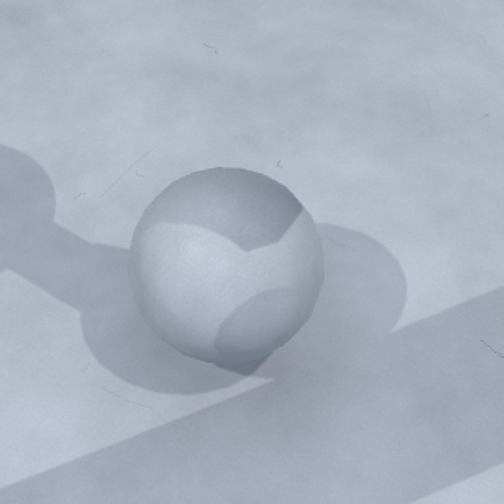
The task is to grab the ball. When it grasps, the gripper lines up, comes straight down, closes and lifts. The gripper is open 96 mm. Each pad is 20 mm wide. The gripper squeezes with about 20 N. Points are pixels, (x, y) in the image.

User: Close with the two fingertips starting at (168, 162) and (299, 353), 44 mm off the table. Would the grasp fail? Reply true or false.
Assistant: false
